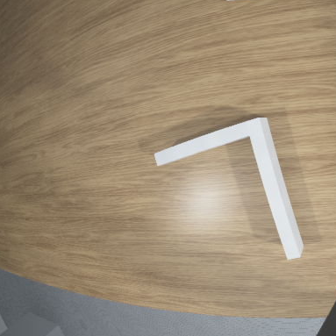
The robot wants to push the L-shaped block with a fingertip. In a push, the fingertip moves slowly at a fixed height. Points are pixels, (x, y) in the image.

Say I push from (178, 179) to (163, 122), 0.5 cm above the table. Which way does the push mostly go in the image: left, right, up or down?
up

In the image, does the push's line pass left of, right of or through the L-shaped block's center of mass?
Left of it

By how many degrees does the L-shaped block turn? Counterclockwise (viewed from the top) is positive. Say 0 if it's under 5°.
-24
